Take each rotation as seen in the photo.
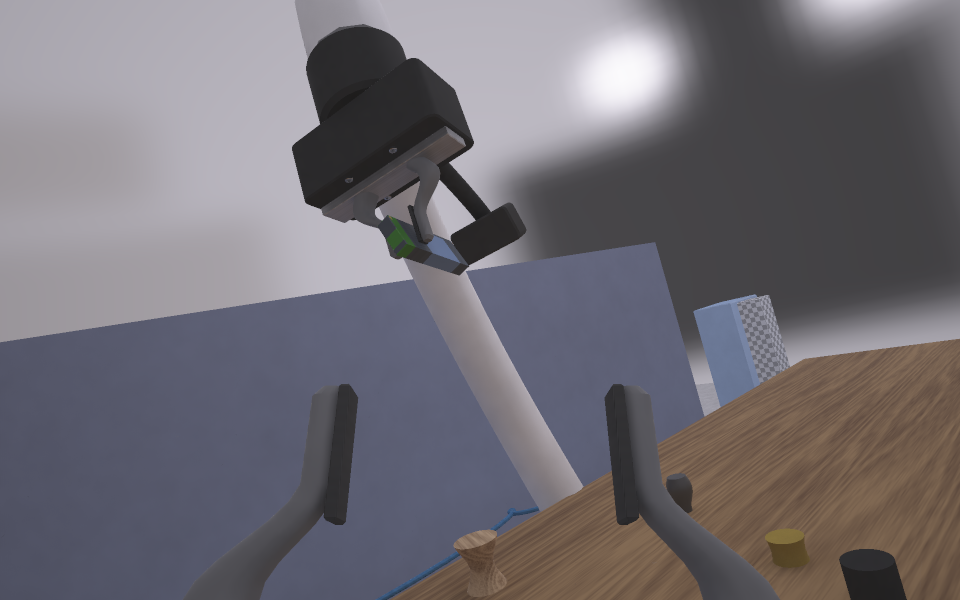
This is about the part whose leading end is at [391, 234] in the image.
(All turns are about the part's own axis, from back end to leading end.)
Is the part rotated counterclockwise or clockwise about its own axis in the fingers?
Counterclockwise
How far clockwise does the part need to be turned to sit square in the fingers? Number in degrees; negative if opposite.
18
